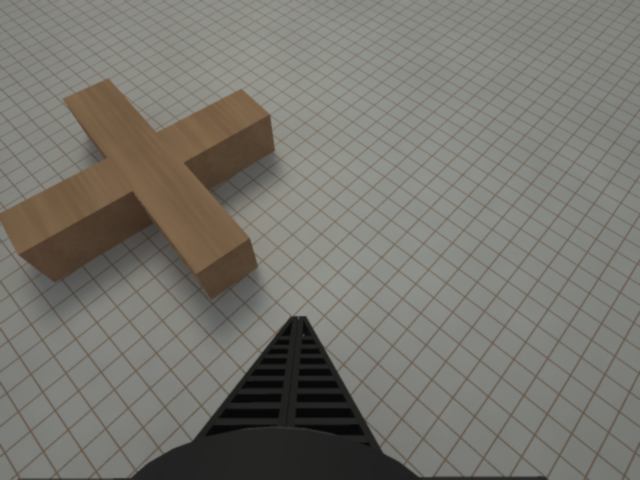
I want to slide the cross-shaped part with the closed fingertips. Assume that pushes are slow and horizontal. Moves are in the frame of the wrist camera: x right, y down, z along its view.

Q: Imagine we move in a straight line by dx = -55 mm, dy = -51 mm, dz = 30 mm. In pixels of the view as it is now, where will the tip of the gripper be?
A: (186, 203)

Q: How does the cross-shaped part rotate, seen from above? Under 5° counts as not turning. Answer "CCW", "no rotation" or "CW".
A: no rotation
